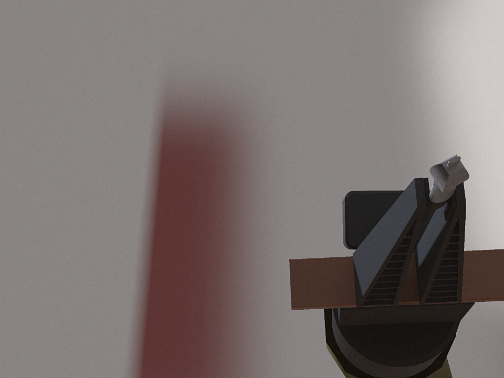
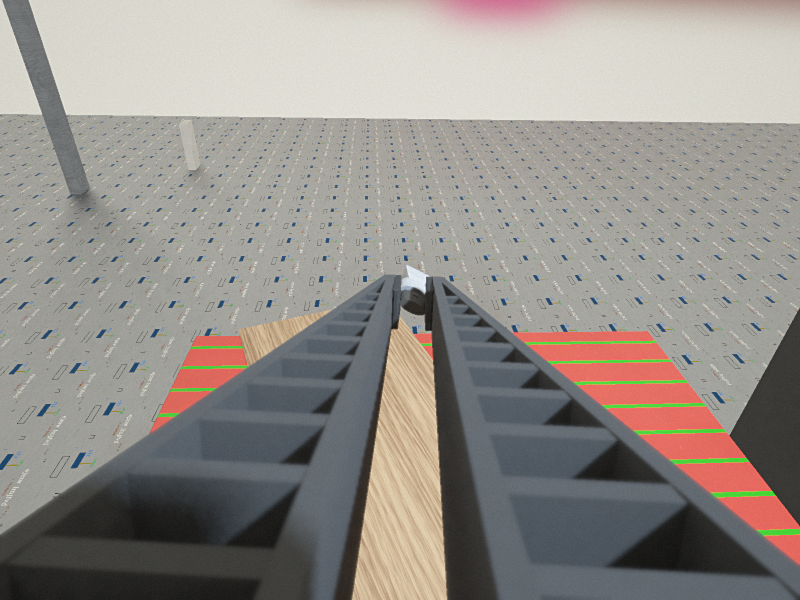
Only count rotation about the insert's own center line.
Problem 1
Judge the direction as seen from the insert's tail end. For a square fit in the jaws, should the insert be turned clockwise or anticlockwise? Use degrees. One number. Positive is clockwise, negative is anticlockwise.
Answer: -24.8
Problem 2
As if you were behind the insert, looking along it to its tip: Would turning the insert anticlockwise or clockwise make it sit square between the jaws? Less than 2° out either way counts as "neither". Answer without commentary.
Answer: anticlockwise
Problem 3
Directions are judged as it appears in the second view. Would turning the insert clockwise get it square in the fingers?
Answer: no
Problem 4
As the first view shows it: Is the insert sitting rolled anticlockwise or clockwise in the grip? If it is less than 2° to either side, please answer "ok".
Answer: anticlockwise
